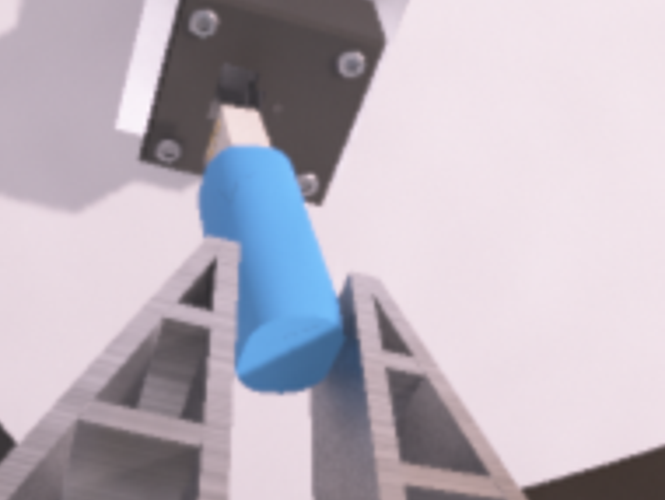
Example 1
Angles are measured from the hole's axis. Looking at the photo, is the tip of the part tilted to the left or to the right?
To the left.
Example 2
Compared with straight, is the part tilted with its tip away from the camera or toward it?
It's tilted with its tip toward the camera.
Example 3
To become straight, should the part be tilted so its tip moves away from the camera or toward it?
It should be tilted so its tip moves away from the camera.
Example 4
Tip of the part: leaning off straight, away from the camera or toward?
Toward
